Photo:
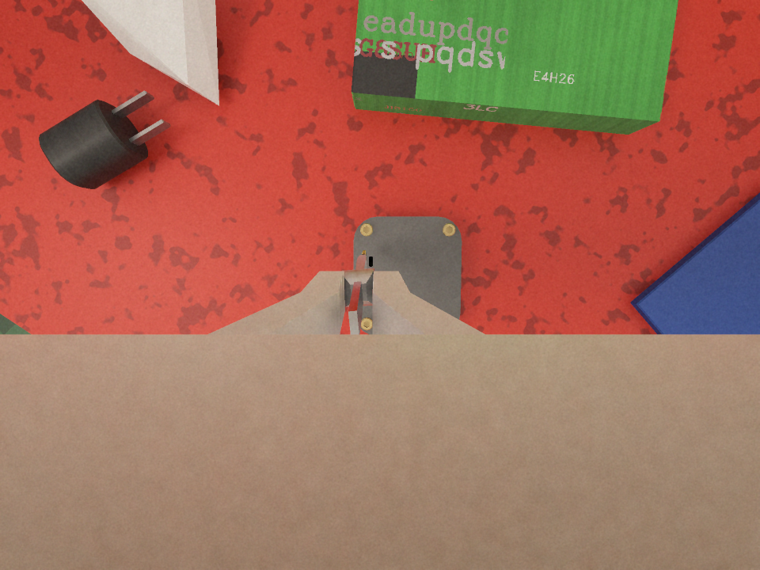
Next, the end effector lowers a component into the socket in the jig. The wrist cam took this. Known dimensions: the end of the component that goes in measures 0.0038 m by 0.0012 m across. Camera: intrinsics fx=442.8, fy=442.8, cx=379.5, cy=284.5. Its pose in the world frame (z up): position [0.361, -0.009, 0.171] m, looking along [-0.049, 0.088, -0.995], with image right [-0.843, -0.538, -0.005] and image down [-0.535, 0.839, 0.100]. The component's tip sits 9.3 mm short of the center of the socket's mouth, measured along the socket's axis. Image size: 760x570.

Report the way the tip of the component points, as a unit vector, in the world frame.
[0.10, -0.15, -0.98]
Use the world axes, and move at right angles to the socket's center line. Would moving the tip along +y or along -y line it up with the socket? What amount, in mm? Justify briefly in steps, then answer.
Move right ≈ 2.2 mm, along [-0.84, -0.54, 0.00]
Move toward the bottom of the picture ≈ 3.1 mm, along [-0.54, 0.84, 0.00]
y: 2.2 × -0.54 + 3.1 × 0.84 = 1.4 mm
So: 1.4 mm +y
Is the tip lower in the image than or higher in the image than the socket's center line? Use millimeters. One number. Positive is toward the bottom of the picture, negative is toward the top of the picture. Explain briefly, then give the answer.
Tip at [364, 254], socket at [370, 261]
Gap along the axis ≈ 9.3 mm
Pushed straight in, it lands at [365, 254]
Its miss has a component of 7.4 px toward the top of the picture
Scale that way ≈ 2.4 px/mm
Offset = 7.4 / 2.4 = 3.1 mm
So: -3.1
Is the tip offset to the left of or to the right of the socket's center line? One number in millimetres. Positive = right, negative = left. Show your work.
Tip at [364, 254], socket at [370, 261]
Gap along the axis ≈ 9.3 mm
Pushed straight in, it lands at [365, 254]
Its miss has a component of 5.3 px left
Scale that way ≈ 2.39 px/mm
Offset = 5.3 / 2.39 = 2.2 mm
So: -2.2
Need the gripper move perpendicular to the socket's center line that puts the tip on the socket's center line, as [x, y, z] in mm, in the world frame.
[-3.5, 1.4, 0.0]
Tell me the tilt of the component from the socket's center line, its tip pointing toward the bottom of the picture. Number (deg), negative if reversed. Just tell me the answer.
-11
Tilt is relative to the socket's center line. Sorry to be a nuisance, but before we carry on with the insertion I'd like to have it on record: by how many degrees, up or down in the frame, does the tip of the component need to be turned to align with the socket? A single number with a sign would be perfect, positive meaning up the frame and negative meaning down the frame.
-11°
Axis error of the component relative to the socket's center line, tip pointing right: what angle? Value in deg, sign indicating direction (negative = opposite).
0
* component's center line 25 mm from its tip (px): [362, 270]
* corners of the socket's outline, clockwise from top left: [368, 256], [372, 256], [372, 266], [368, 266]
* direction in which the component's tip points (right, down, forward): [0.00, -0.28, 0.96]
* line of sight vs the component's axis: 13 degrees
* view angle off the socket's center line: 3 degrees
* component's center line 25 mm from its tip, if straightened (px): [361, 257]
